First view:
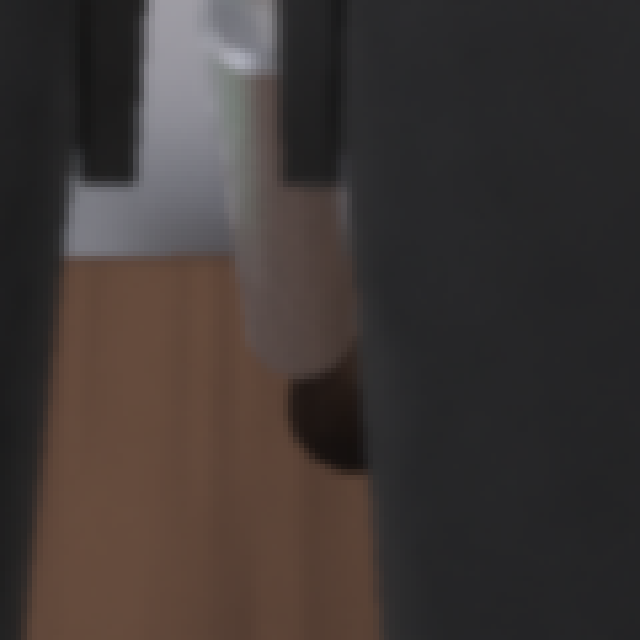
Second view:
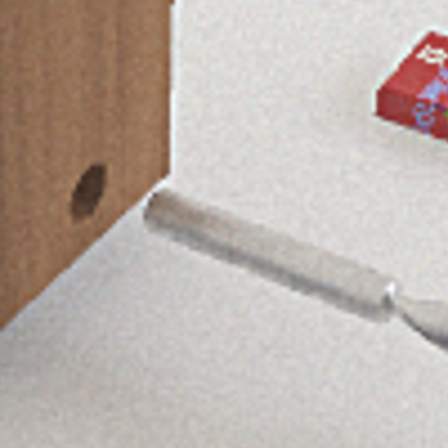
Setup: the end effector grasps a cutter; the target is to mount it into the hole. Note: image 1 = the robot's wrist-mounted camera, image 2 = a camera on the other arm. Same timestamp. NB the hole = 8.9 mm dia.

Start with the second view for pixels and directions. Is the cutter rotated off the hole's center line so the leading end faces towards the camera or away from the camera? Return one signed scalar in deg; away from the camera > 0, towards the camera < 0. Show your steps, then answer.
If it were straight, the cutter would be seen about 65° from end-on
It's seen about 67° from end-on
Its tail end leans 67 - 65 = 2° away from the camera, so its leading end points towards the camera
=> -2
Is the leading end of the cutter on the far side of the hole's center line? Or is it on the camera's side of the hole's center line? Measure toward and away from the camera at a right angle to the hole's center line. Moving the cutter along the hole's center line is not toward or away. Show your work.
The second view: leading end at (153, 207), hole at (88, 193)
The first view: leading end at (301, 331), hole at (357, 404)
Let g be the gap along the axis, d the offset away from the second view's camera, and s the offset downward in the second view
s ≈ -1.9 mm
In the second view it looks 9.0 mm out along the axis: 0.89 g + 0.46 d = 9.0
In the first view it looks -3.5 mm across the axis (right is positive): -0.75 d + 0.66 s = -3.5
Solving: g = 8.6 mm, d = 3.0 mm
=> Far side
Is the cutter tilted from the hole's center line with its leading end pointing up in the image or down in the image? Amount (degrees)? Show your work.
Leading end at (153, 207)
30 mm back along its center line: (351, 287)
If it were straight, that would be at (346, 294)
The difference has a component of 8.4 px up in the image
At about 7.78 px/mm, that's 8.4 / 7.78 = 1.1 mm
Its tail end leans asin(1.1 / 30) = 2° that way, so its leading end points down in the image
=> Down, 2 degrees
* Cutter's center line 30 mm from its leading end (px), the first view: (269, 71)
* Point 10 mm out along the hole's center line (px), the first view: (359, 332)
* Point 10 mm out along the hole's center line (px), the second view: (148, 220)
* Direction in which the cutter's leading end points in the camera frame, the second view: [-0.84, -0.26, 0.47]
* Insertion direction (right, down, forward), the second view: [-0.82, -0.28, 0.51]
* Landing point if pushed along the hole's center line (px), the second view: (103, 185)
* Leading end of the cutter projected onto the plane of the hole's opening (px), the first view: (301, 392)
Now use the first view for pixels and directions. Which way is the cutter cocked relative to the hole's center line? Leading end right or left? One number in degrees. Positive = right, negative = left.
3
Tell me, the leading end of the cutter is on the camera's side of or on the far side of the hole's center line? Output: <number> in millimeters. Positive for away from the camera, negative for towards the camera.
0.7
